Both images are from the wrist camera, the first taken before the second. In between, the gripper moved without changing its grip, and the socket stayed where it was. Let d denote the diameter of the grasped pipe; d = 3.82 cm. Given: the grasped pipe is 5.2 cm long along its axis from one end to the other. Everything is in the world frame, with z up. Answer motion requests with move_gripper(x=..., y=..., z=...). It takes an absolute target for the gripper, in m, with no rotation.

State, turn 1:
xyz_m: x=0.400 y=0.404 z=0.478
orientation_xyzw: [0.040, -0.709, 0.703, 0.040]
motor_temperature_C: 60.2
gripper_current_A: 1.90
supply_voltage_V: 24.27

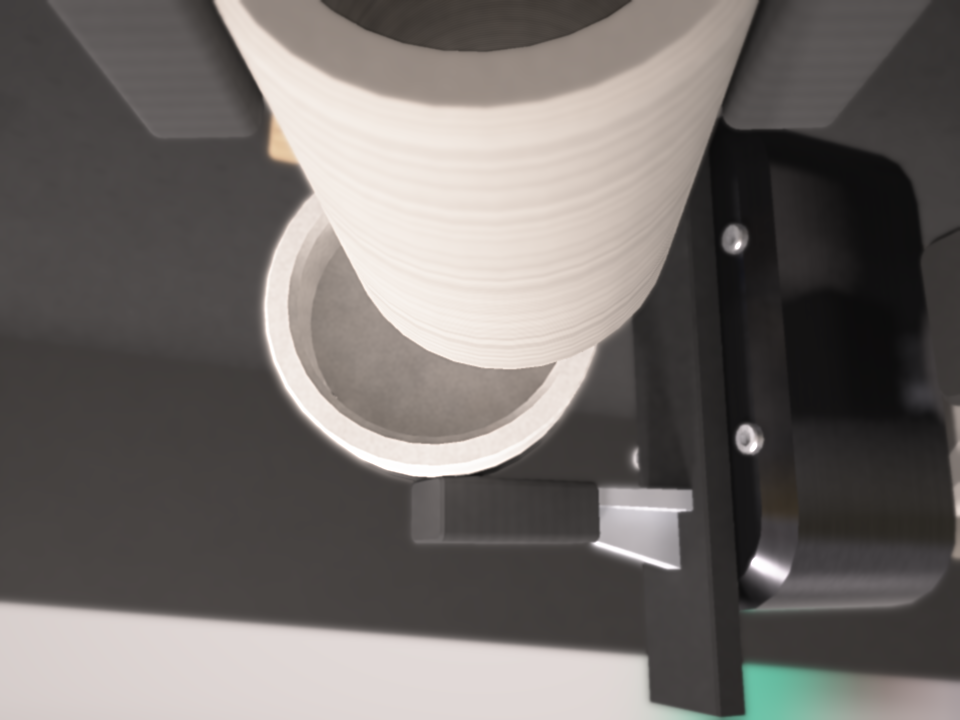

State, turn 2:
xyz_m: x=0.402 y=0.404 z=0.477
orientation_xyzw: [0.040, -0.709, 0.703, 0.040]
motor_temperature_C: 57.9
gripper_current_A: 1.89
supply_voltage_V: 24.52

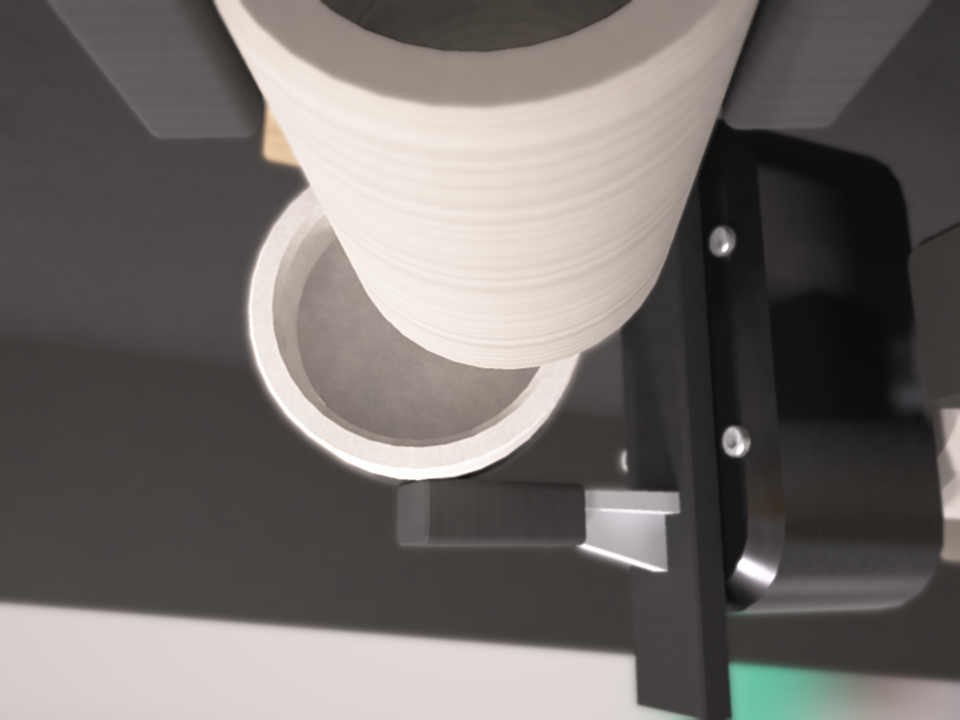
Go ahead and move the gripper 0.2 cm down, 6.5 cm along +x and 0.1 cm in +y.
move_gripper(x=0.467, y=0.405, z=0.475)
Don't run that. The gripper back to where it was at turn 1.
move_gripper(x=0.400, y=0.404, z=0.478)
